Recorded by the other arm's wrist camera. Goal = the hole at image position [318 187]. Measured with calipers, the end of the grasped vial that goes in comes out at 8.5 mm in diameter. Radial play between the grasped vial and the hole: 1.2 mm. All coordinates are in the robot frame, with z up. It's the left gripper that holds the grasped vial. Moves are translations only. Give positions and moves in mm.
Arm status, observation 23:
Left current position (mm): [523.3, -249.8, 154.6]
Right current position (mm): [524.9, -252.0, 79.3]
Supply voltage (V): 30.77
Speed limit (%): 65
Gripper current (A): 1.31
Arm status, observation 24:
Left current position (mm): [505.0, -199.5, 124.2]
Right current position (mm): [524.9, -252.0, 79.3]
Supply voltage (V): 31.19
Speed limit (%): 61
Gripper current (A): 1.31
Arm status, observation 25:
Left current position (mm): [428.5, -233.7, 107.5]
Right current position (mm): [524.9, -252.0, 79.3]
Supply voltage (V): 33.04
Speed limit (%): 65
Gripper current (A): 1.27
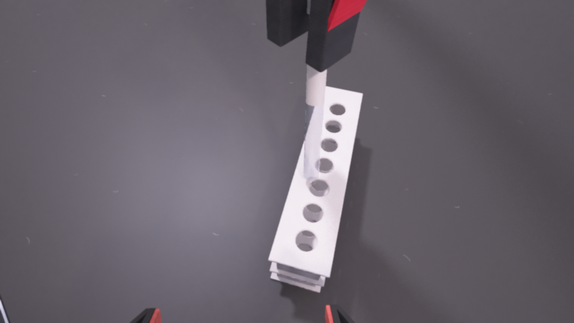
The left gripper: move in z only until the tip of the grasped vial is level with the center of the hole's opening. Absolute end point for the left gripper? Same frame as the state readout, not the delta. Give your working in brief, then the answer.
Now at [428.5, -233.7, 107.5]
Move by [0.0, 0.0, -4.3]
x: 428.5 + 0.0 = 428.5
y: -233.7 + 0.0 = -233.7
z: 107.5 - 4.3 = 103.2
Final answer: [428.5, -233.7, 103.2]
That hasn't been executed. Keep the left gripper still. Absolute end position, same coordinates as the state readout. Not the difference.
[428.5, -233.7, 107.5]
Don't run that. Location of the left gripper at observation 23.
[523.3, -249.8, 154.6]
